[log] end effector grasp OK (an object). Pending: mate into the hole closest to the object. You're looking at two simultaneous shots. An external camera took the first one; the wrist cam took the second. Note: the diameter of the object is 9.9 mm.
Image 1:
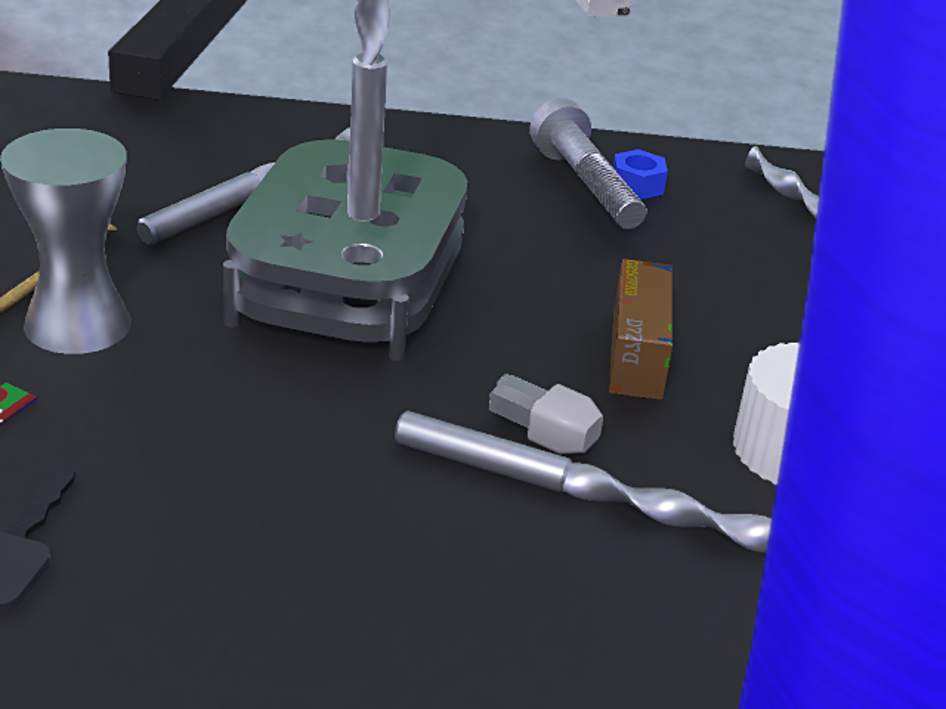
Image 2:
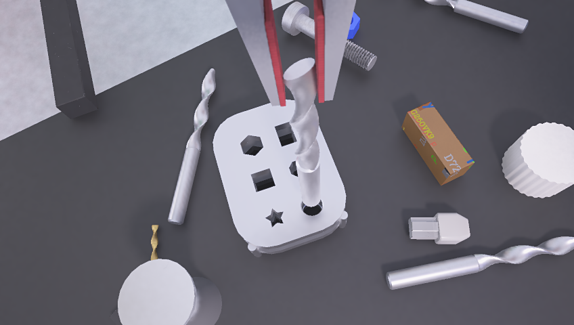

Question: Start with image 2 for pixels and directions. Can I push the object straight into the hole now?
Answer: Yes. It's lined up and straight, so slide it straight in.
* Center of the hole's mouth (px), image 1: x=362, y=254
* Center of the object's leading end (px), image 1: x=363, y=214
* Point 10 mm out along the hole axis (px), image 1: x=363, y=226
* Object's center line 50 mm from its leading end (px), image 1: x=370, y=62
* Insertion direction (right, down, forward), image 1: [-0.08, 0.82, 0.57]
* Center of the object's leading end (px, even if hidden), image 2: x=311, y=198
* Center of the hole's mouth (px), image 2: x=311, y=205
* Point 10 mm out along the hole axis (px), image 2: x=311, y=199
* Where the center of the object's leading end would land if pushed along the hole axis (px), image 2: x=311, y=205
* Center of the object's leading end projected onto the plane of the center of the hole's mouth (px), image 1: x=361, y=254
